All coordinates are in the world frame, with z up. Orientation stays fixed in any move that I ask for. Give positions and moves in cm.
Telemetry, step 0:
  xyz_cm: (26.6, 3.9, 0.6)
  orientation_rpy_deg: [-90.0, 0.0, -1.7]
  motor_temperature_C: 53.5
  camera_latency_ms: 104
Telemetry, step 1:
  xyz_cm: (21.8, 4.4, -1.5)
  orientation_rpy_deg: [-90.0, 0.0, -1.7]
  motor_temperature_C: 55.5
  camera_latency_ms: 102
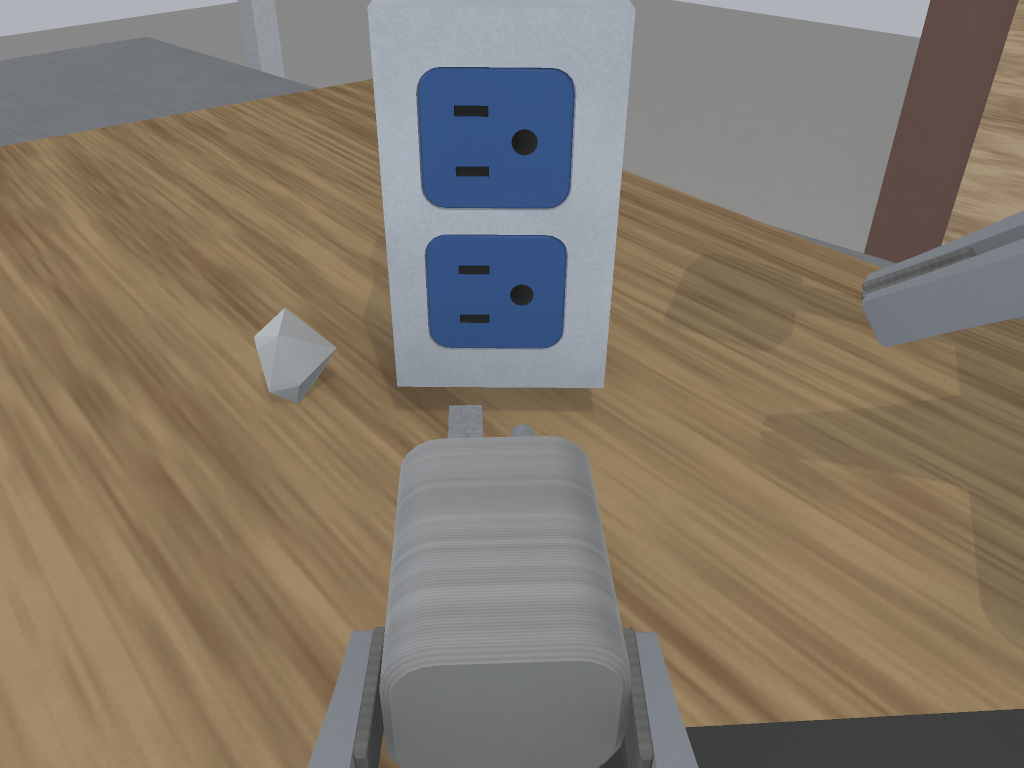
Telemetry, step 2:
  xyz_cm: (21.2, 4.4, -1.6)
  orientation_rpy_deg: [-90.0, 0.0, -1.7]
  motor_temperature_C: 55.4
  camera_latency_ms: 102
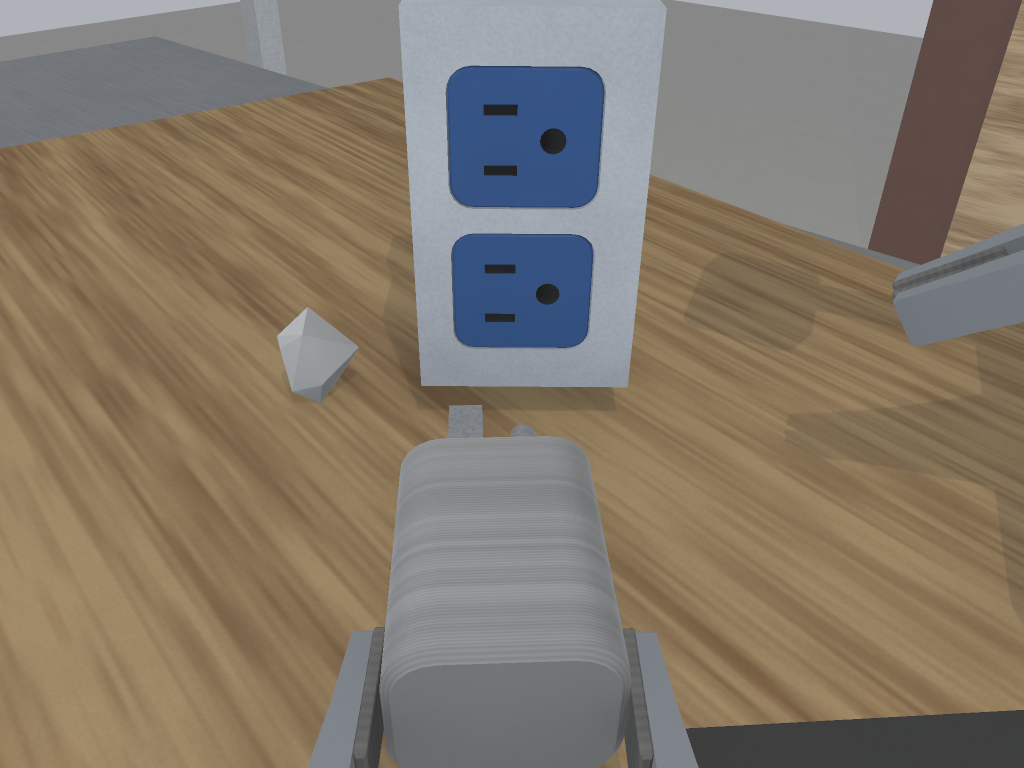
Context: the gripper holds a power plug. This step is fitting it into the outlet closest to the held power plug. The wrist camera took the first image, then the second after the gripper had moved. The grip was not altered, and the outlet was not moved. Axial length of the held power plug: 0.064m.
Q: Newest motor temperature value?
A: 55.4 C
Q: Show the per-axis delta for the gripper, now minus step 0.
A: (-5.4, 0.5, -2.2)
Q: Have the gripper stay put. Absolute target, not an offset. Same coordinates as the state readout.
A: (21.2, 4.4, -1.6)
